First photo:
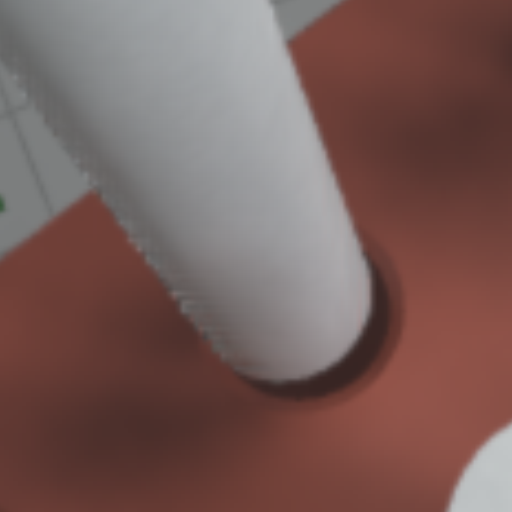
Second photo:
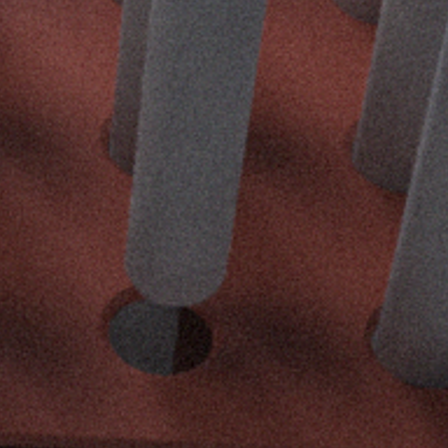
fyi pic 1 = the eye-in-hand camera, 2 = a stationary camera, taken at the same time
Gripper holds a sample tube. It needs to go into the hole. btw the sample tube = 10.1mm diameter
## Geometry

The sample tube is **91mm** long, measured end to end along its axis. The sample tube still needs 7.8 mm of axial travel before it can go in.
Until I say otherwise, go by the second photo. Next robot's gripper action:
Move the sample tube 1 mm left and 1 mm closer to the camera. Then slide it straight in.
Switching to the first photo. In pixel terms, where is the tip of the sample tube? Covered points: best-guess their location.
[284, 298]
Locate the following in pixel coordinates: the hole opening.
[300, 310]
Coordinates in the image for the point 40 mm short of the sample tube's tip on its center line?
[158, 63]
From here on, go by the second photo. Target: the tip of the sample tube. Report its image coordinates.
[174, 272]
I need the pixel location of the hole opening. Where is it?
[161, 328]
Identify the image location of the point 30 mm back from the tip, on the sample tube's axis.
[202, 54]
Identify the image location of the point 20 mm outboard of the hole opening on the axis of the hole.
[178, 195]
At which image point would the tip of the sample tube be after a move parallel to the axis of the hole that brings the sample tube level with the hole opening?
[167, 322]
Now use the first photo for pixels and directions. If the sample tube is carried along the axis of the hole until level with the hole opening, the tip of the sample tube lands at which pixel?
[300, 328]
